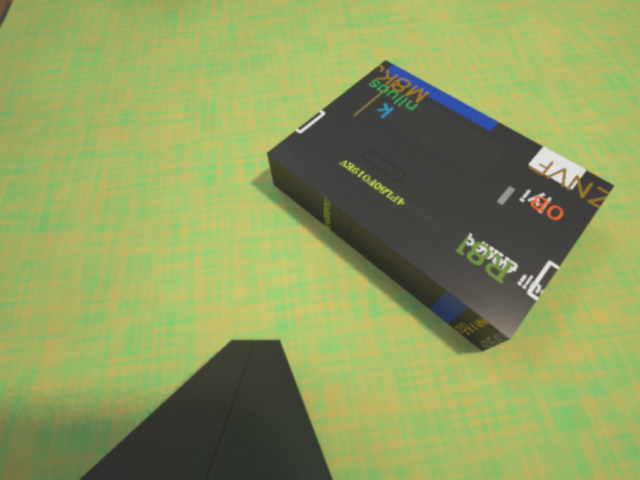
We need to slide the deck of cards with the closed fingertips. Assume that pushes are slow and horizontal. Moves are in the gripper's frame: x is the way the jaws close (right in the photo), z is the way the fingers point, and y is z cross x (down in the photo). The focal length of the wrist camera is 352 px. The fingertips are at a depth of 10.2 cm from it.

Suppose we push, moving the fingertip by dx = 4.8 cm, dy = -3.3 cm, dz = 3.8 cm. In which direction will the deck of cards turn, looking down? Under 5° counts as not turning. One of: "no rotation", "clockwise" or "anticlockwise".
no rotation
